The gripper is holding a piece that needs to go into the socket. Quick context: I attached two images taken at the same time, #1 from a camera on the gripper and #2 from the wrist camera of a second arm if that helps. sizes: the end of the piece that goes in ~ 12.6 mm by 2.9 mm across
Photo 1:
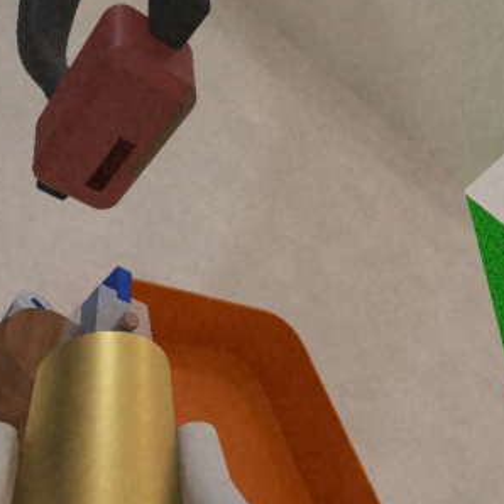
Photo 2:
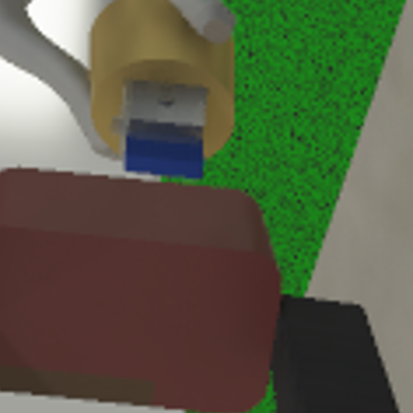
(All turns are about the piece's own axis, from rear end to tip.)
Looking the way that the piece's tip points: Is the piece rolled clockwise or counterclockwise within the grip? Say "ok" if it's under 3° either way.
clockwise
